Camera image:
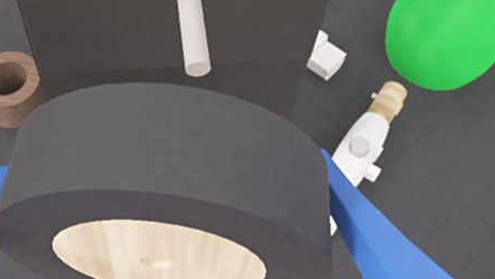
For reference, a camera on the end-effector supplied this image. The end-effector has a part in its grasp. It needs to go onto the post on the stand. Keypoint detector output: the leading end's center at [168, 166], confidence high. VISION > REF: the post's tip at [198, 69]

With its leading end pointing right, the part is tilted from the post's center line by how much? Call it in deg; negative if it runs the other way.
10
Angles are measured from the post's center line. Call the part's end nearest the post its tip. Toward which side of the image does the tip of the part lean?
Right
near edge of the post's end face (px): [197, 61]
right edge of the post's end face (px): [210, 67]
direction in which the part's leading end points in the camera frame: [0.14, -0.80, 0.58]
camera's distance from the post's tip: 12.2 cm
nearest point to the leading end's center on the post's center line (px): [210, 164]
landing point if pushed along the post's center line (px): [160, 71]
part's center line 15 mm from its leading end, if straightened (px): [175, 250]
